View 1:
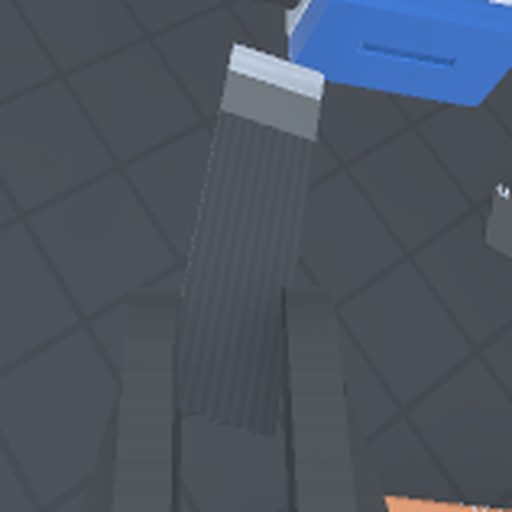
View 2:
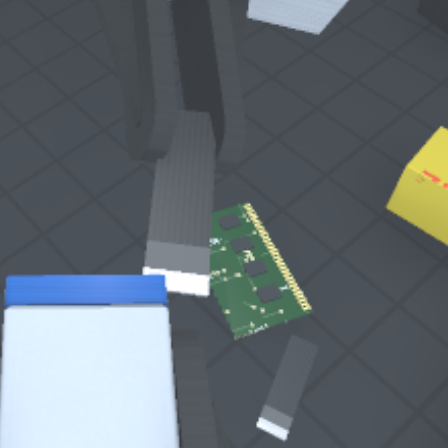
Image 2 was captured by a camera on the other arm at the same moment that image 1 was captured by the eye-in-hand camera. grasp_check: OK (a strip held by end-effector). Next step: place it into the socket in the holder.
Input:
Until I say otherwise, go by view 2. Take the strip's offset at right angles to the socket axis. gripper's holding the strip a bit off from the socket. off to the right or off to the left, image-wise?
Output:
to the right

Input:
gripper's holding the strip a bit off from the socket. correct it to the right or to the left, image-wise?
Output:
to the left

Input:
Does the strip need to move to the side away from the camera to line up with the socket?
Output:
No

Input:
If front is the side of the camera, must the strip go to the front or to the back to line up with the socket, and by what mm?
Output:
To the front, 4.8 mm.

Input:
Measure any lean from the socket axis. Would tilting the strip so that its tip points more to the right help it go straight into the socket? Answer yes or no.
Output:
yes

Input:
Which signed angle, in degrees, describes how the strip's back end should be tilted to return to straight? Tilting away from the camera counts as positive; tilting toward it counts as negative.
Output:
-5°
